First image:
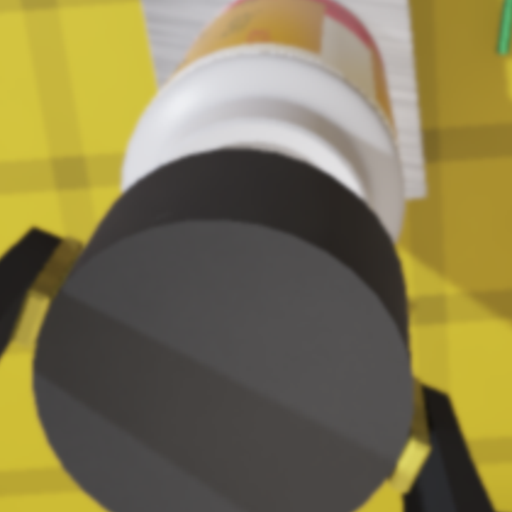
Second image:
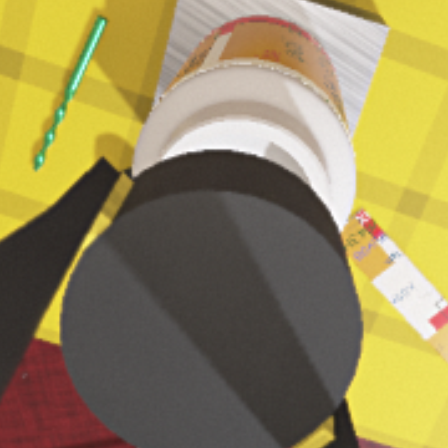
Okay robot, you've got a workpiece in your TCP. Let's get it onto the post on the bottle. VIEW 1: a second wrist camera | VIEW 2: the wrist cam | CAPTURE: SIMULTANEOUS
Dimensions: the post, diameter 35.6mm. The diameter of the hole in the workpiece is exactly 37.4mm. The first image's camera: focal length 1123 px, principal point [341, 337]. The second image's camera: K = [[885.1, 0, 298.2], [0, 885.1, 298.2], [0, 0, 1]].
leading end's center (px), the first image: [245, 303]
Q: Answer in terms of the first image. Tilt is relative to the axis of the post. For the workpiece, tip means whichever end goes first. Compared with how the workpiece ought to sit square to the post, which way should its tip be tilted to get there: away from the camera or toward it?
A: Away from the camera
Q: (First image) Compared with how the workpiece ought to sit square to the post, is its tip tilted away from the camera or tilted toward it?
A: Toward it
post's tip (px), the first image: [256, 236]
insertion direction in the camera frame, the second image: [0.00, -0.41, 0.91]
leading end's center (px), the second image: [219, 275]
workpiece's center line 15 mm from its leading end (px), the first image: [231, 360]
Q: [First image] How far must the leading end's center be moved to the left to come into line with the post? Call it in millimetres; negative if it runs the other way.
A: 0.4
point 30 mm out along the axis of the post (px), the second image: [227, 269]
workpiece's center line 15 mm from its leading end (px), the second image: [215, 312]
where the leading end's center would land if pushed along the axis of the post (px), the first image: [260, 227]
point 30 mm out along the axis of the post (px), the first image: [239, 314]
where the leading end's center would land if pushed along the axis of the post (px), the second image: [232, 214]
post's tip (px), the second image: [238, 209]
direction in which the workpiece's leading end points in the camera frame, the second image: [-0.04, -0.38, 0.92]
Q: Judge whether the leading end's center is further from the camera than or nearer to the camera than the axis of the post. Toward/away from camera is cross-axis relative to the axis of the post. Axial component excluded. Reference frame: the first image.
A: nearer
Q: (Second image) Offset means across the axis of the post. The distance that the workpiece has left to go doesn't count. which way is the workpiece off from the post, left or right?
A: left
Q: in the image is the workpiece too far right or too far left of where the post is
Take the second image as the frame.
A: too far left
